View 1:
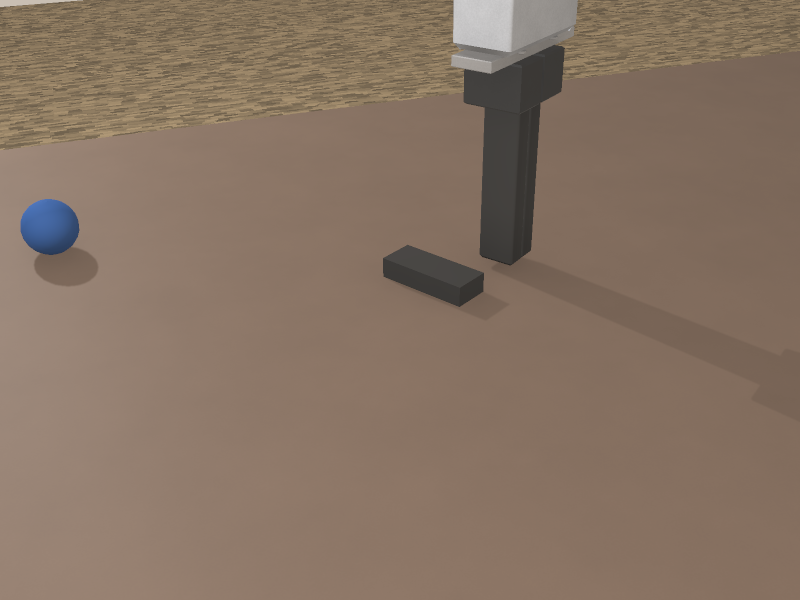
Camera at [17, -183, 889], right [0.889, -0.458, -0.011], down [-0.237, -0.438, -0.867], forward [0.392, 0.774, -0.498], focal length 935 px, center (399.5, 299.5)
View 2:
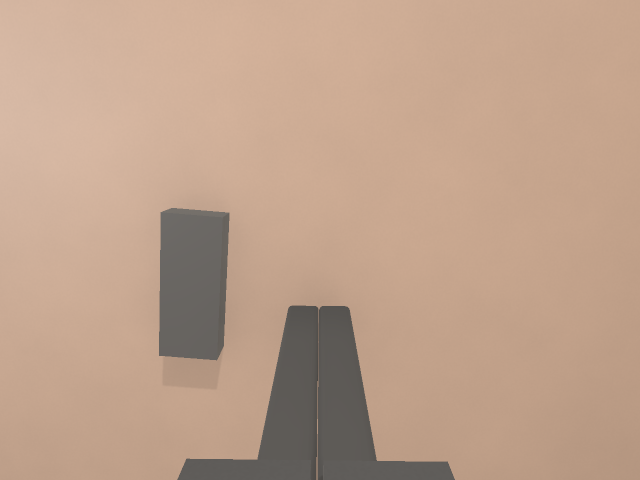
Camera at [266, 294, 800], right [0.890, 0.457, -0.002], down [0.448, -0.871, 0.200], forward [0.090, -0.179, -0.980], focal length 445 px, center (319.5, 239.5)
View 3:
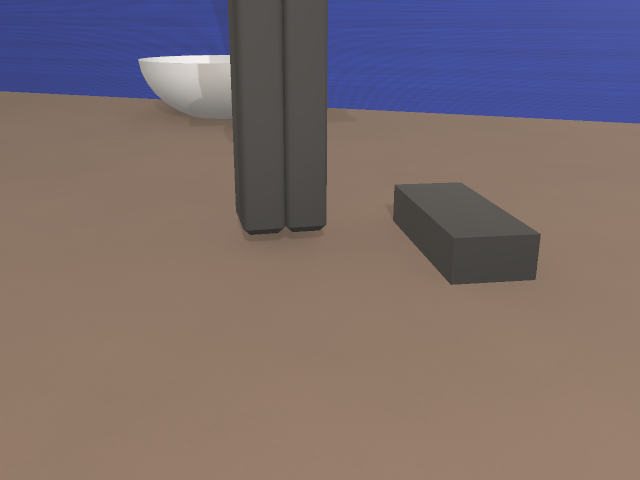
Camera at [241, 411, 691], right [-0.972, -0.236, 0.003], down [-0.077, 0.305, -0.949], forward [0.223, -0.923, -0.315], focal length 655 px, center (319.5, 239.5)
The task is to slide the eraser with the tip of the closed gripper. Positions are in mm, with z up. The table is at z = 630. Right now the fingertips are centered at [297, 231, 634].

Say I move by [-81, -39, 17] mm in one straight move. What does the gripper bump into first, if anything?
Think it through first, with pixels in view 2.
Path of the gripper's tip: [318, 331] to [68, 343]
Height above the table: 4 mm to 21 mm
After 27 mm, a finger hits the eraser at [218, 313].
Answer: The eraser

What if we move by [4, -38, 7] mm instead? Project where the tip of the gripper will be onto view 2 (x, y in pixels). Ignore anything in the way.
[284, 424]

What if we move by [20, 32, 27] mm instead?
[415, 310]

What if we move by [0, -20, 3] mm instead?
[295, 376]
